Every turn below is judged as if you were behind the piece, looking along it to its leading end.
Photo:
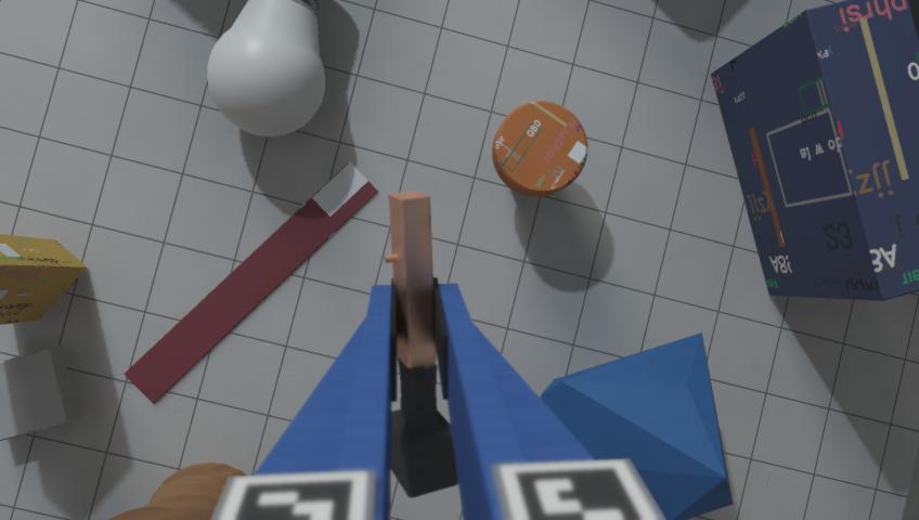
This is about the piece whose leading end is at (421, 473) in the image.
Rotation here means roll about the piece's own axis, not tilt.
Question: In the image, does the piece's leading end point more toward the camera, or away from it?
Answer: away
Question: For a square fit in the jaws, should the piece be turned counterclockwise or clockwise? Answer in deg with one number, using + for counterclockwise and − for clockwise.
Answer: -19.2
